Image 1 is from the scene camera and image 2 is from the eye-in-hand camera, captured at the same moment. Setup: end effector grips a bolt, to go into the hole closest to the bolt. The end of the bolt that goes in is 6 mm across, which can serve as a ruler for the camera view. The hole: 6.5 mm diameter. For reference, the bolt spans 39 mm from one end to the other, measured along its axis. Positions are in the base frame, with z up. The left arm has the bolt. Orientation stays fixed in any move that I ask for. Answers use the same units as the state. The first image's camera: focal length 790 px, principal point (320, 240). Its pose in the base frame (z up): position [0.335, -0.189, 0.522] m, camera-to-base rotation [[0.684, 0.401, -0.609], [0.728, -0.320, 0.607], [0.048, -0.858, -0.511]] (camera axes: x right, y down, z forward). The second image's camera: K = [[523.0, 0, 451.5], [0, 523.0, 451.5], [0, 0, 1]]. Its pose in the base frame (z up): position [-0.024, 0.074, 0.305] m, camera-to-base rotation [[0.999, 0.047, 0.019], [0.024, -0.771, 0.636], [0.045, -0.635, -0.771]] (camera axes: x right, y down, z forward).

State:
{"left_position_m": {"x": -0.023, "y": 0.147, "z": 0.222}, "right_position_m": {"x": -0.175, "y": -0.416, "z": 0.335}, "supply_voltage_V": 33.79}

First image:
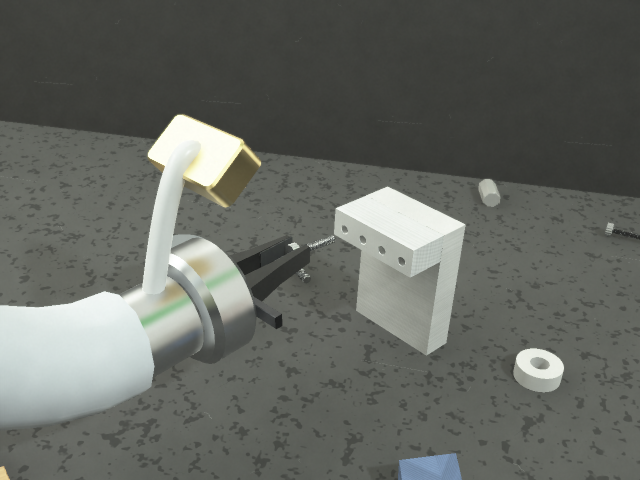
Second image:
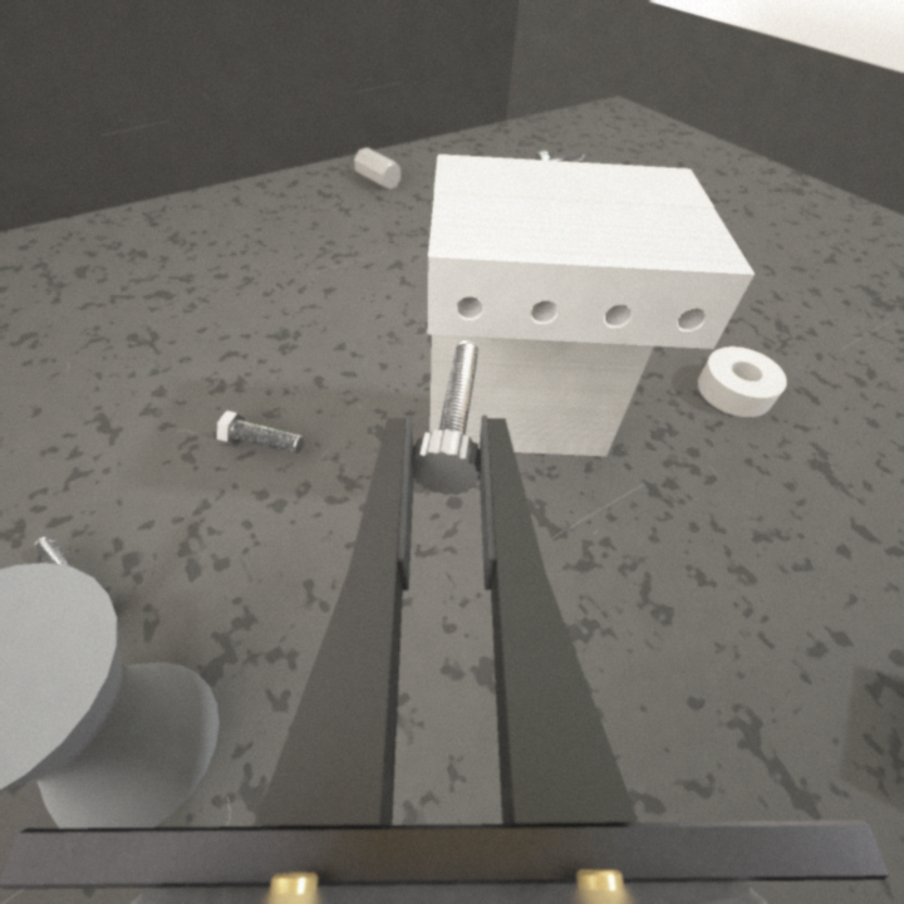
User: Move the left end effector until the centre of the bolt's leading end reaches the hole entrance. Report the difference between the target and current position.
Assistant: {"x": 0.000, "y": 0.011, "z": 0.004}
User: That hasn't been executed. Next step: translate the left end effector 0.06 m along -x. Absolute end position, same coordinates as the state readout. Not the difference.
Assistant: {"x": -0.083, "y": 0.147, "z": 0.222}
